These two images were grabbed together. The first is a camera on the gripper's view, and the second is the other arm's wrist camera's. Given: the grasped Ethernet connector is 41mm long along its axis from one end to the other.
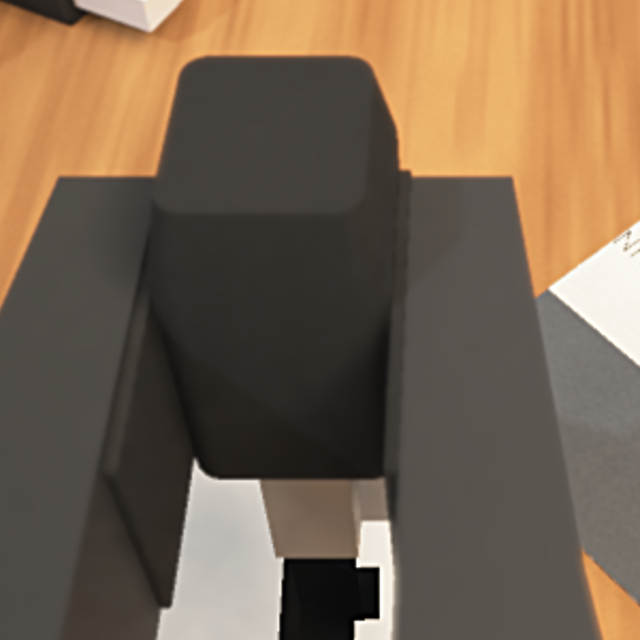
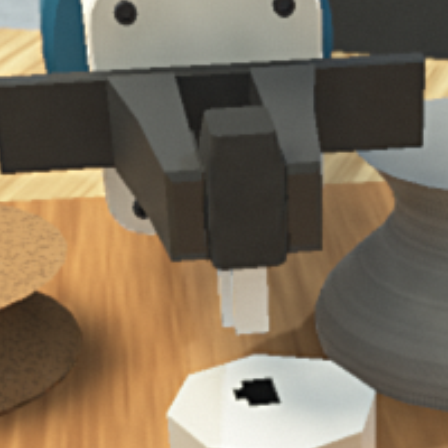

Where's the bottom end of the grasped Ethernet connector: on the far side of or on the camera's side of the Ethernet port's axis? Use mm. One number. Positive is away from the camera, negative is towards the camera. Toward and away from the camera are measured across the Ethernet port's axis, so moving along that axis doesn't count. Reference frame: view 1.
0.3
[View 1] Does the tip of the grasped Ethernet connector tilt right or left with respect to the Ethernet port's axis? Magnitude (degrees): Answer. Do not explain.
Left, 1°
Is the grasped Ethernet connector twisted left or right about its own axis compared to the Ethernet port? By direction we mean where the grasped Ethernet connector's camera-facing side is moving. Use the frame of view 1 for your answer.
Left
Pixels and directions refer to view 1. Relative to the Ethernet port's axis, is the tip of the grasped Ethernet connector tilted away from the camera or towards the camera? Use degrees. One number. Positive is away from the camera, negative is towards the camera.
-2
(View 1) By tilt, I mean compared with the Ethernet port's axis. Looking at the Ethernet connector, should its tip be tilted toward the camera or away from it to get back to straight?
away
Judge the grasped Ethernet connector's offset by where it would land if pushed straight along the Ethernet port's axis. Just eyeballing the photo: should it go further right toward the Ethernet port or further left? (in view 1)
It should go further left.
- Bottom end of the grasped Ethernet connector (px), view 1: (323, 495)
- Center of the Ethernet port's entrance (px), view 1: (318, 594)
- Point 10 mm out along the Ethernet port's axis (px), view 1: (308, 543)
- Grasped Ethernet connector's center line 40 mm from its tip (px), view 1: (269, 142)
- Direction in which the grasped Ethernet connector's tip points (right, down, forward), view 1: [0.00, 0.67, 0.74]
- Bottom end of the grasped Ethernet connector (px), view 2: (248, 320)
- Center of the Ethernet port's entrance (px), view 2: (260, 391)
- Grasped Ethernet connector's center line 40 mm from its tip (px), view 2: (239, 126)
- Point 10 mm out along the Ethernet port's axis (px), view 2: (258, 348)
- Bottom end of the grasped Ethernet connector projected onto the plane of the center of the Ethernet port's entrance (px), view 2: (252, 394)
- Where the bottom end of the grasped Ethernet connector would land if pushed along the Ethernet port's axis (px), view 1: (338, 586)
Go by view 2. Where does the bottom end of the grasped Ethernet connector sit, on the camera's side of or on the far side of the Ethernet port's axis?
Camera's side
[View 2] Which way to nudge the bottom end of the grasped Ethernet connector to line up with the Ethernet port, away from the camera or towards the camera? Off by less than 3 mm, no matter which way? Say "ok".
ok
